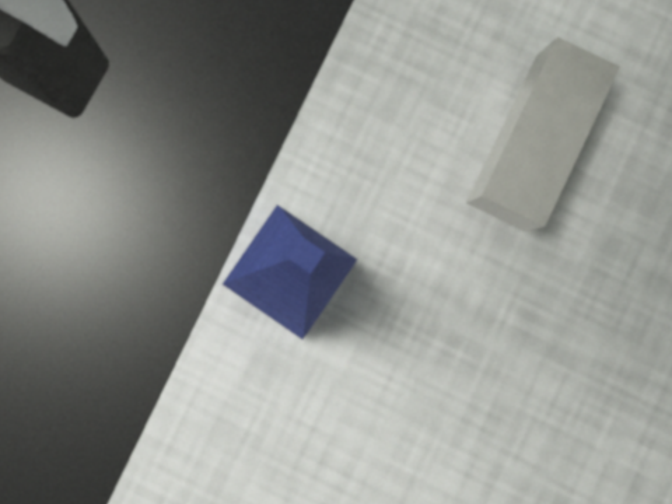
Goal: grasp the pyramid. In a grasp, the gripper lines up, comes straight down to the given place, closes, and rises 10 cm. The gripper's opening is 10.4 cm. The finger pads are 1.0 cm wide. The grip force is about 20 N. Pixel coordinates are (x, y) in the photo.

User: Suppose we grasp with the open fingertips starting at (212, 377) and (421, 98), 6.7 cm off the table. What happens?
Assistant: It's held firmly, and lifts cleanly.
